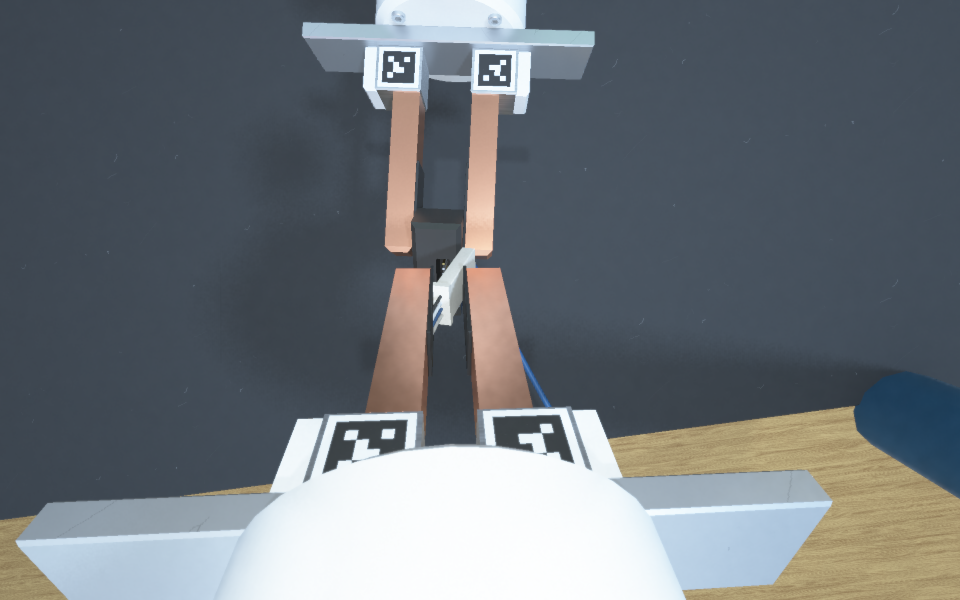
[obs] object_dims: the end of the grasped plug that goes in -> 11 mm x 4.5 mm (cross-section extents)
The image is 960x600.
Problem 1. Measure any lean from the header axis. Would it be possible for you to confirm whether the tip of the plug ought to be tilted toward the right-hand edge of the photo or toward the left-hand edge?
It ought to be tilted toward the left-hand edge.
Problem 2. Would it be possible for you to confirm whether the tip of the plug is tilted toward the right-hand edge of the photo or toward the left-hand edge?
It is tilted toward the right-hand edge.
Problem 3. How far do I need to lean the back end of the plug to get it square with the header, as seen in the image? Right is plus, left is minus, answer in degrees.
12°
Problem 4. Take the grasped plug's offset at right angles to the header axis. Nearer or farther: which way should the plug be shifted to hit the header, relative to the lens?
Farther
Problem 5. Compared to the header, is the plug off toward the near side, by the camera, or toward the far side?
Toward the near side, 9.7 mm.
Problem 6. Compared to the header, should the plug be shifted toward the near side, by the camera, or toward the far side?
Toward the far side, 9.7 mm.
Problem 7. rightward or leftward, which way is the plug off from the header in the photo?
rightward
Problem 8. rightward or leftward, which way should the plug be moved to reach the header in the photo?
leftward
